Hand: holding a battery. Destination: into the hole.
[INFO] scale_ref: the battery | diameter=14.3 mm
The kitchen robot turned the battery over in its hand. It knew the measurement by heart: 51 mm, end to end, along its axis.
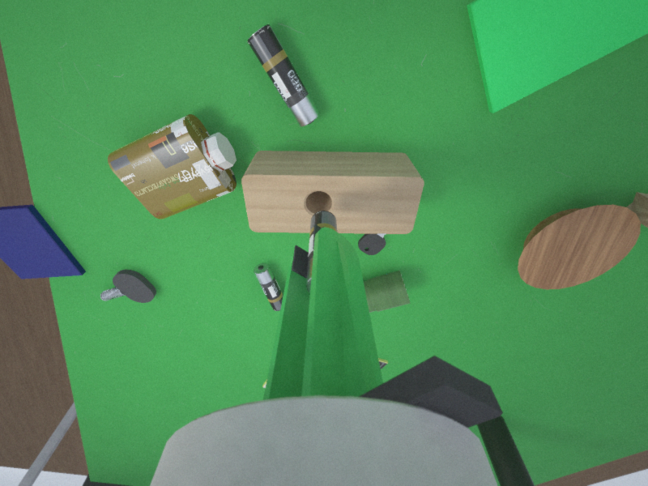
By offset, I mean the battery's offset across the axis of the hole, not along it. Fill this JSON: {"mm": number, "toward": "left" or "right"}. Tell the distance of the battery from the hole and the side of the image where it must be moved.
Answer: {"mm": 2.9, "toward": "left"}

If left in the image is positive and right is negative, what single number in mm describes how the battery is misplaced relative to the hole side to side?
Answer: -2.9 mm

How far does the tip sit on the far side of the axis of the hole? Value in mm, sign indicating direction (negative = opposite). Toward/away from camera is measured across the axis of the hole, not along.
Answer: 0.8

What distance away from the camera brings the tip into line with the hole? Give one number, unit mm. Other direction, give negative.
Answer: -0.8

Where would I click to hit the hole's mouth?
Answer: (318, 204)

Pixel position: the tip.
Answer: (323, 221)

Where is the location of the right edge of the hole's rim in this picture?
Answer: (332, 204)

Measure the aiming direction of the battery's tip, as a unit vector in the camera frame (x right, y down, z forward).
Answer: [0.00, -0.60, 0.80]

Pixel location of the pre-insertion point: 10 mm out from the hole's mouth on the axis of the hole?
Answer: (318, 212)

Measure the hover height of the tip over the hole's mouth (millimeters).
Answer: 18.0

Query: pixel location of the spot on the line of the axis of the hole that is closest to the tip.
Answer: (318, 220)

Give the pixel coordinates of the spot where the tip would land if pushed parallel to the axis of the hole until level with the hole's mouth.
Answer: (323, 205)
